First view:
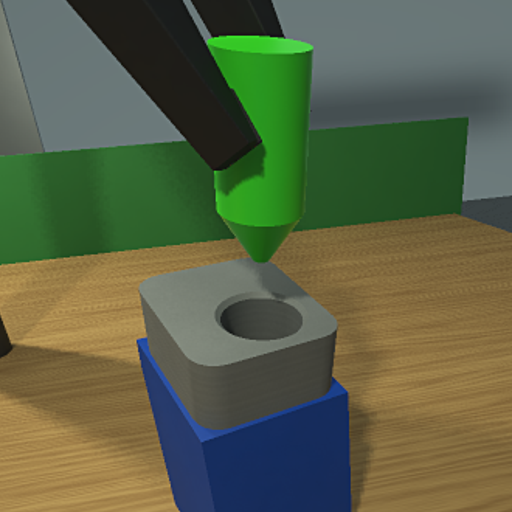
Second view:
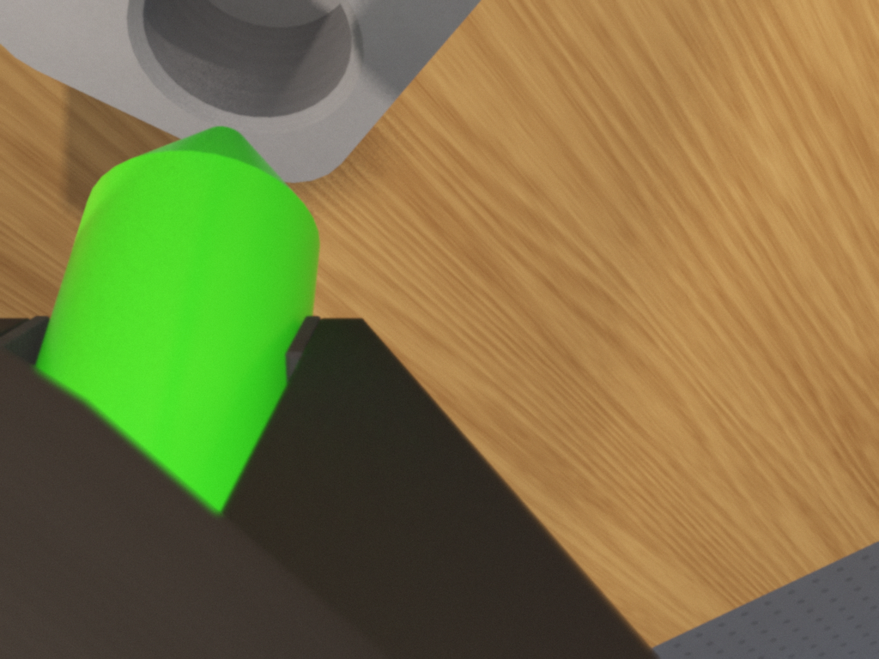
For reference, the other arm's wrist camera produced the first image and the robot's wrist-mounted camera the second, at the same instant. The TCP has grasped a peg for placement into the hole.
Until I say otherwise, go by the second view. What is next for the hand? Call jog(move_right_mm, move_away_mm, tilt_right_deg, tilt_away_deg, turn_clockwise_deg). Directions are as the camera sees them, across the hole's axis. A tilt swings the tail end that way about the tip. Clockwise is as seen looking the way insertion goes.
jog(0.4, 0.1, 0, 0, 0)

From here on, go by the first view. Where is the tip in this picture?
(260, 258)

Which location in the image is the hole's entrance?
(261, 314)

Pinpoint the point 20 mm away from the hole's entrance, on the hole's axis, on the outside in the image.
(261, 266)

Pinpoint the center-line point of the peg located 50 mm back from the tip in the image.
(260, 98)

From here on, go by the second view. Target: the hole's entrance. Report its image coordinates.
(247, 45)

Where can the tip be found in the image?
(224, 143)

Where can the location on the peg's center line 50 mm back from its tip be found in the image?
(160, 455)

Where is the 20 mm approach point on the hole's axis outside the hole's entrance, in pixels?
(229, 131)

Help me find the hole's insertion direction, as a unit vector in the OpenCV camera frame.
[0.00, -0.80, 0.60]

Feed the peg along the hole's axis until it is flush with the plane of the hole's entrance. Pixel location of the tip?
(244, 44)

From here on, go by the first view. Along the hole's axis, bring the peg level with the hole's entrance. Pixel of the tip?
(261, 314)
